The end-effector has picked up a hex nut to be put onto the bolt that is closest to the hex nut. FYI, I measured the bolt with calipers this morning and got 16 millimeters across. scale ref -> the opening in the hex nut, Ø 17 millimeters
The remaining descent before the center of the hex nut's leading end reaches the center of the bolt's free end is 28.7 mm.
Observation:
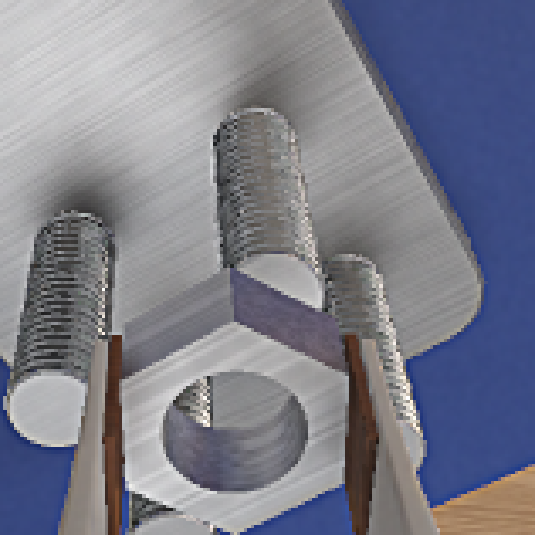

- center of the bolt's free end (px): (272, 300)
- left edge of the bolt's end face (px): (223, 304)
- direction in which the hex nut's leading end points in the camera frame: [0.00, -0.54, 0.84]
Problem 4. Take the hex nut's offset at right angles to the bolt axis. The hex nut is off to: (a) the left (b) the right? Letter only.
a
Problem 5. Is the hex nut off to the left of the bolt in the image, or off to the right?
It's off to the left.
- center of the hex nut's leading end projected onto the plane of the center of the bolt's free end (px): (222, 255)
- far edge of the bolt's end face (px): (275, 340)
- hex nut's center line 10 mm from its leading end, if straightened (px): (233, 422)
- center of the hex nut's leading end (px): (230, 372)
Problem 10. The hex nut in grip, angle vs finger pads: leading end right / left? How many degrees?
0.0 degrees
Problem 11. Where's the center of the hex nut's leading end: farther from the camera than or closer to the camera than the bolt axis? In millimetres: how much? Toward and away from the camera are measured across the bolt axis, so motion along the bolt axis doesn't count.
8.4 mm closer
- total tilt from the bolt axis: 4.6 degrees
